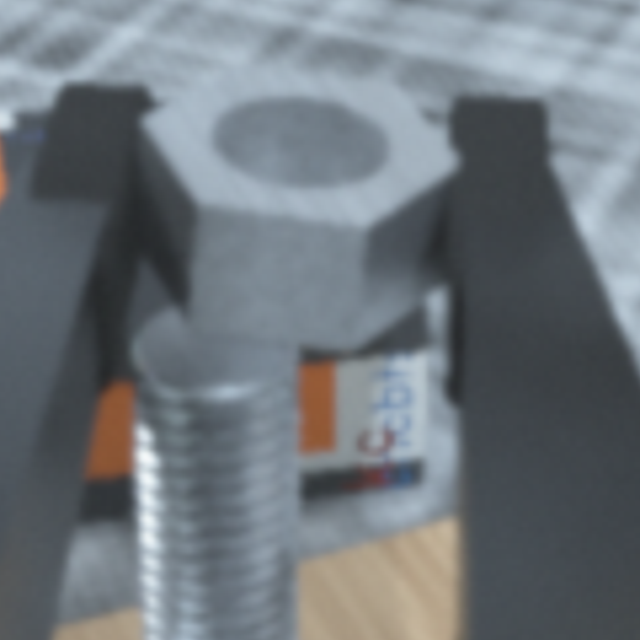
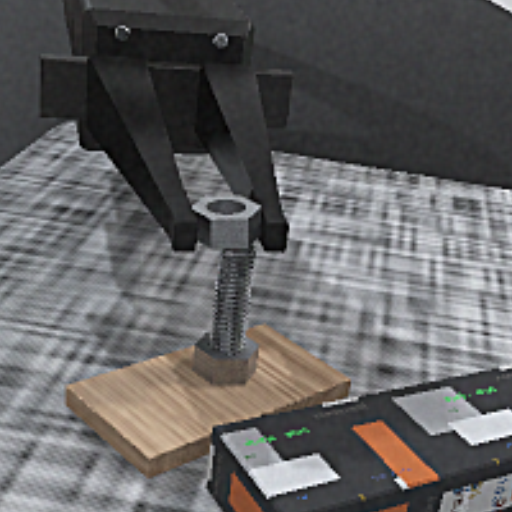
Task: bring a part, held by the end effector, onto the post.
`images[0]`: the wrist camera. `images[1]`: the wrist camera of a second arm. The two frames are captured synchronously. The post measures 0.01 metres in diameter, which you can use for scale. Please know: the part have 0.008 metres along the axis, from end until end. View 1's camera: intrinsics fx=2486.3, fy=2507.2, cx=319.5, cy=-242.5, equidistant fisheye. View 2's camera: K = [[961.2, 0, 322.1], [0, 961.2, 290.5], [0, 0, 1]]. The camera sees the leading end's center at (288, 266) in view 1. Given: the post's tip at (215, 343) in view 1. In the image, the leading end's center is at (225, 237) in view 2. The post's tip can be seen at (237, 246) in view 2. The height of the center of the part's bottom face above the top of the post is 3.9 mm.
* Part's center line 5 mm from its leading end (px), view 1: (295, 193)
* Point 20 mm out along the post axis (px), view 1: (210, 40)
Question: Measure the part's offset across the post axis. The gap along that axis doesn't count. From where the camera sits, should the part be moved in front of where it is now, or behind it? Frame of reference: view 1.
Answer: in front
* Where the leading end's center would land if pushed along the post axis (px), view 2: (224, 250)
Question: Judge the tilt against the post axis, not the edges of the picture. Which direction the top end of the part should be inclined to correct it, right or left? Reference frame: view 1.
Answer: It should be inclined to the left.
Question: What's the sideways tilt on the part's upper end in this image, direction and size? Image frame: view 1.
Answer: Right, 4.6°
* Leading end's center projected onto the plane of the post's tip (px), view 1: (288, 321)
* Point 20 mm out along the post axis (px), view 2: (245, 176)
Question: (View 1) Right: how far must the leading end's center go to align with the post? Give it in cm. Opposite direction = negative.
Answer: -0.43
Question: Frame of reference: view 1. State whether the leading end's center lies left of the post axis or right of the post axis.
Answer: Right
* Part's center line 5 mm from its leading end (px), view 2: (226, 219)
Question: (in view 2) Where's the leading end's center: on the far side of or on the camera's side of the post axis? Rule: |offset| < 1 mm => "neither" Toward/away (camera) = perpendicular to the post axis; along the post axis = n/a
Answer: Camera's side
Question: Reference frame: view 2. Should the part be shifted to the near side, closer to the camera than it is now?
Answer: No
